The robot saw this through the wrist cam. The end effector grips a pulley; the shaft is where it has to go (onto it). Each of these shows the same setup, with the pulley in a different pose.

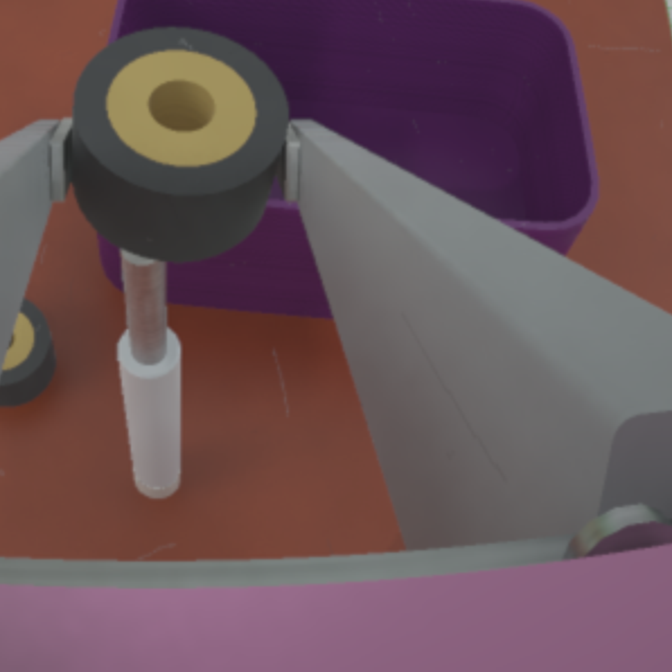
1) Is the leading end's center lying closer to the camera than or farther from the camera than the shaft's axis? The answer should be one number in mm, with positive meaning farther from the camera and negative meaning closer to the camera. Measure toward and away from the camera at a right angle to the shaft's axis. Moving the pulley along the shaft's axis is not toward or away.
-1
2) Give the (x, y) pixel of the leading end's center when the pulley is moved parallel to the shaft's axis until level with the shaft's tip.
(171, 248)
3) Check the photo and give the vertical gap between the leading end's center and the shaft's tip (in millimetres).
22 mm

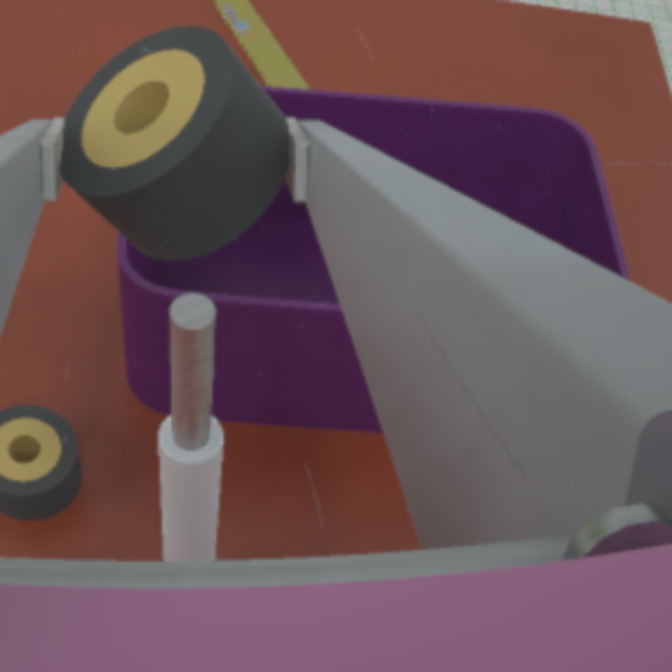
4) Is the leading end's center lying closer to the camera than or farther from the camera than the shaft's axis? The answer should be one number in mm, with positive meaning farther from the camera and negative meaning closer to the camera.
6
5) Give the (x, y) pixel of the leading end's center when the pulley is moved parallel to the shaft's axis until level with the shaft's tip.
(203, 286)
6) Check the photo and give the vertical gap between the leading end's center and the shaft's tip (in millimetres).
28 mm

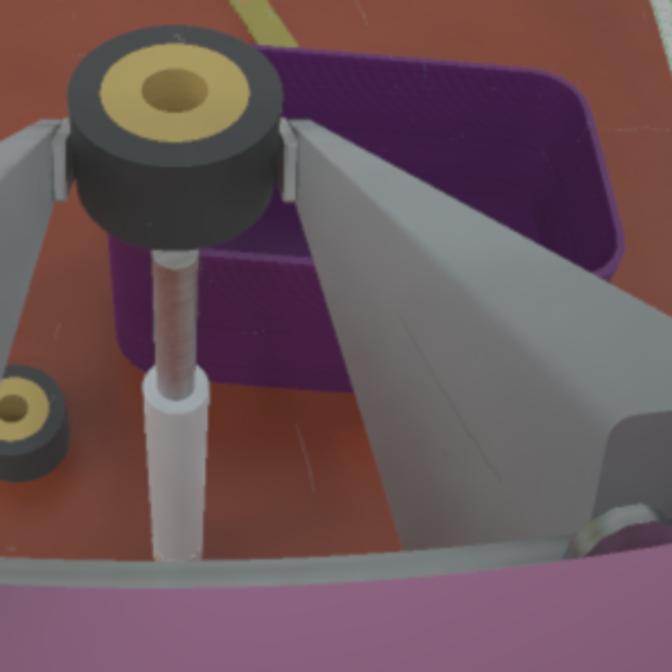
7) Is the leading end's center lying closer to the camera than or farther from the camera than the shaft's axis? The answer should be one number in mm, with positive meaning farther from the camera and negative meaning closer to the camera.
0
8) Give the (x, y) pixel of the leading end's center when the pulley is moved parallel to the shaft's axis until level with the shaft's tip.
(175, 251)
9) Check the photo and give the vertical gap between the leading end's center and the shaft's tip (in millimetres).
18 mm

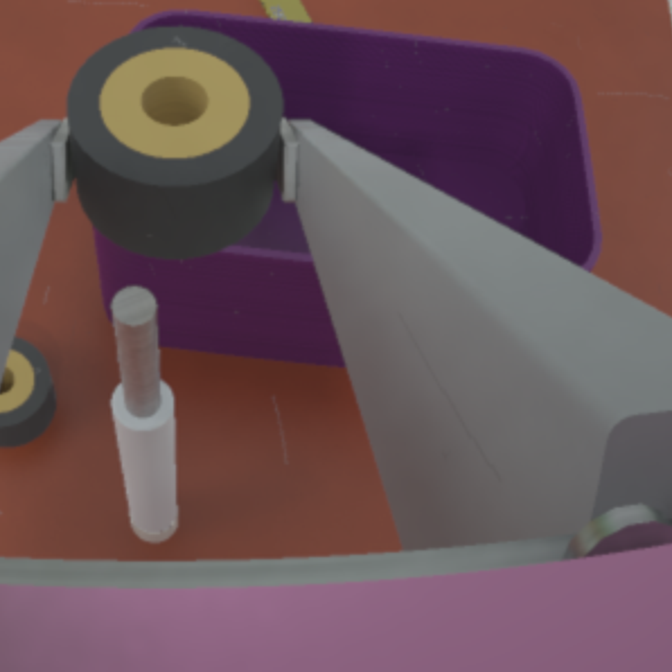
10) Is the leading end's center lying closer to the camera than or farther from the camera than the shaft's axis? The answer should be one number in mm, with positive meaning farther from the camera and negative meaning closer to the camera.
7
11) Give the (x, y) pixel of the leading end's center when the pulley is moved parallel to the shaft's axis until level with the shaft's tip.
(175, 272)
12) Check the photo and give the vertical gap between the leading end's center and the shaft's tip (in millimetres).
29 mm

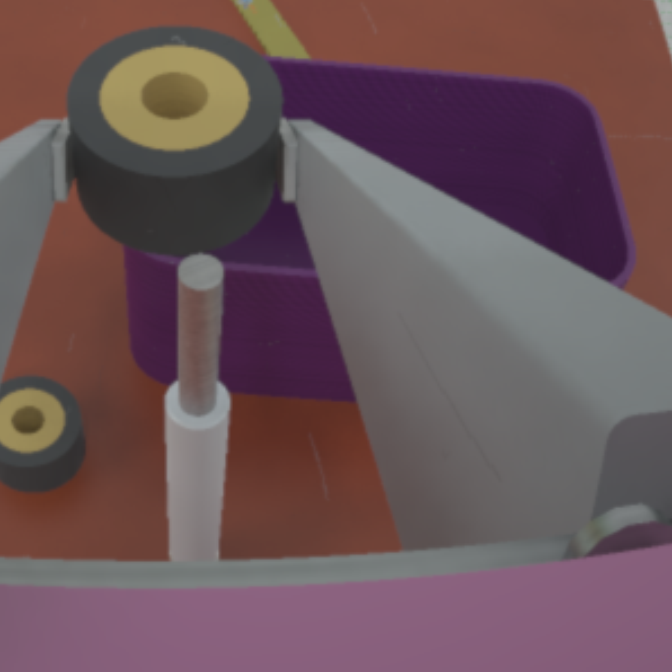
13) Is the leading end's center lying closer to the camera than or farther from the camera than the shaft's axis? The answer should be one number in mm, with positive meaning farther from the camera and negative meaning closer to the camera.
2
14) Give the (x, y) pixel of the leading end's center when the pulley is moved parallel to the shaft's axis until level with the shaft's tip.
(175, 263)
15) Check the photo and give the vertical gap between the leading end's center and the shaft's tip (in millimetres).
22 mm

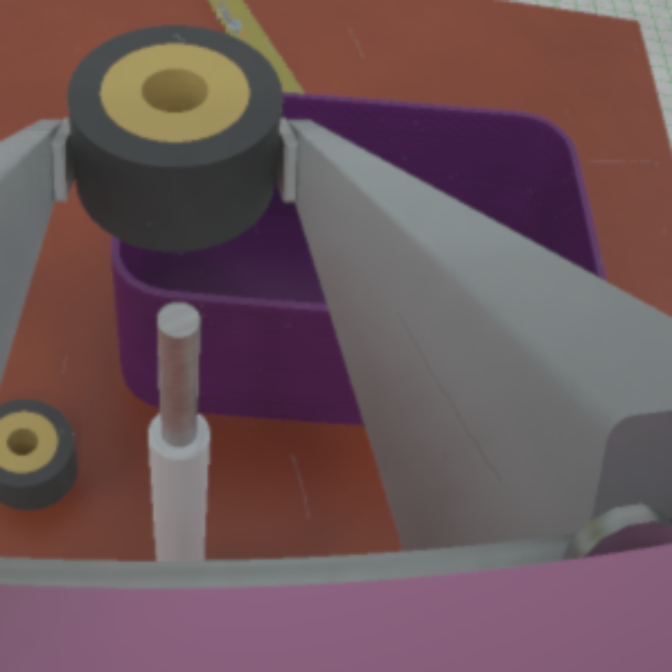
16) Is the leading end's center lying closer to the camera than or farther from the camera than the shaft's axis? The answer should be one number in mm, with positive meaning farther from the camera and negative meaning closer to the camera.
0
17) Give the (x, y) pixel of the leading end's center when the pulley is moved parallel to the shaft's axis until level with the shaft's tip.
(175, 318)
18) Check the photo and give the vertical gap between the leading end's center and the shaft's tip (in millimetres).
38 mm

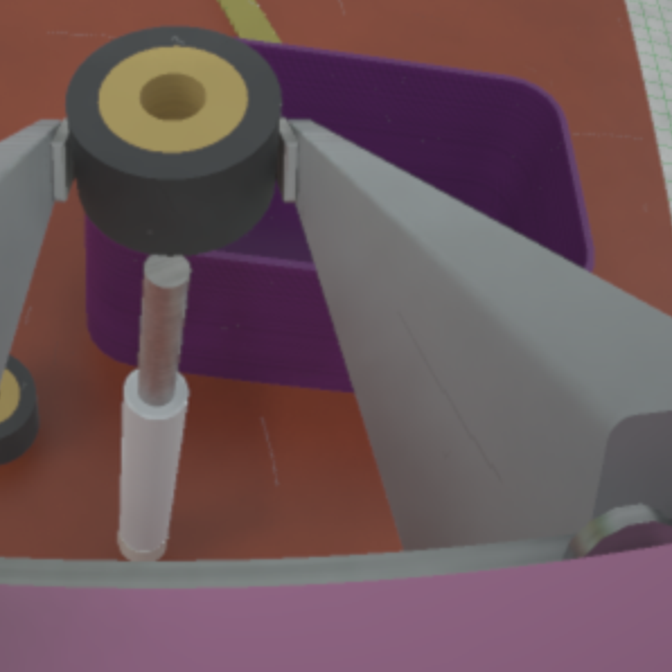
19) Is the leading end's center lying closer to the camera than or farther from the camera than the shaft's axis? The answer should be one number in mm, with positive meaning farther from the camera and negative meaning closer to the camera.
2
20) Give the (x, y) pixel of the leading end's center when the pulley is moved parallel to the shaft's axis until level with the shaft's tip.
(168, 259)
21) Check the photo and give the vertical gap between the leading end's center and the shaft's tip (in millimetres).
22 mm
